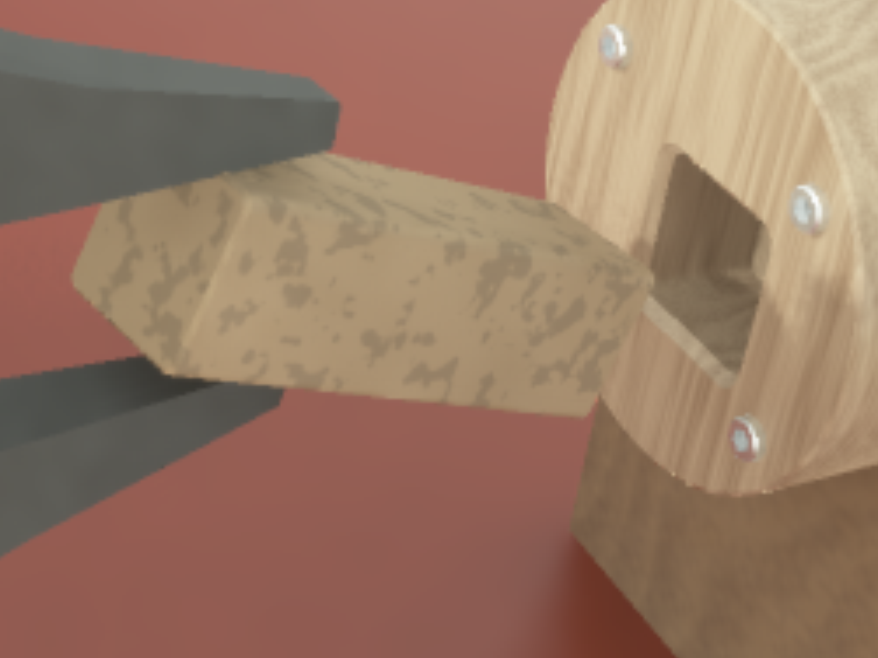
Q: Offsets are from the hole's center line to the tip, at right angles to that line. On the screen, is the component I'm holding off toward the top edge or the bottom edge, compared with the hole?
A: bottom
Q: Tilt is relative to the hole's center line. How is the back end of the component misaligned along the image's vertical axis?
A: Tilted up
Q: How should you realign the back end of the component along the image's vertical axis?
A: Tilt it down
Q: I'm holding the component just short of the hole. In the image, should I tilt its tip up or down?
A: Up
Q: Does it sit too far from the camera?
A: Yes.
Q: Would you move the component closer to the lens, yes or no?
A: Yes
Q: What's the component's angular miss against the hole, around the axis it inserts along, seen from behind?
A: 4 degrees counterclockwise
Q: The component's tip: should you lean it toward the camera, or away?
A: toward
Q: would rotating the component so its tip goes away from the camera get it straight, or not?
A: no
